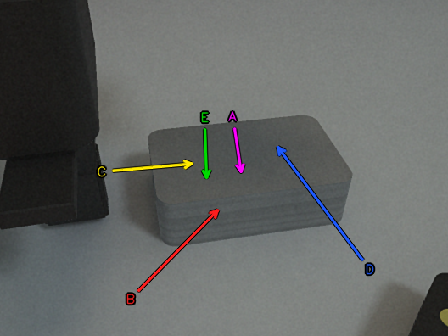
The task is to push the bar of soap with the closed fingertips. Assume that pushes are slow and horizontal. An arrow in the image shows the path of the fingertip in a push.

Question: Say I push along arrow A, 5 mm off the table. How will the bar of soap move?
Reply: It slides along with almost no turn.
